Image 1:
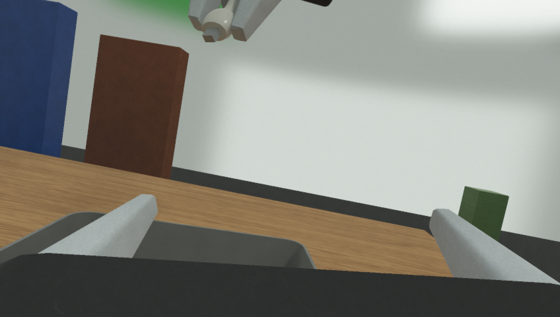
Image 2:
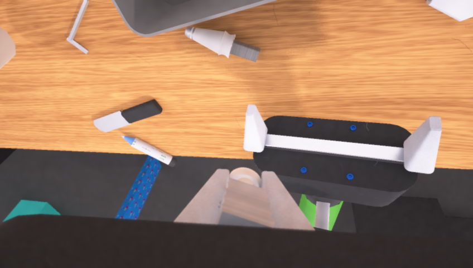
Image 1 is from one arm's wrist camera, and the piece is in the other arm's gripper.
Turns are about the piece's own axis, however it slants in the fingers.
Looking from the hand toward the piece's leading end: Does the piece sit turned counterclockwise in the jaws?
No
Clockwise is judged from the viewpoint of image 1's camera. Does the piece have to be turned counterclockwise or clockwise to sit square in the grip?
Clockwise
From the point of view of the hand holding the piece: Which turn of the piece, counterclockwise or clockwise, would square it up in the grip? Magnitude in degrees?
Counterclockwise, 15.6 deg
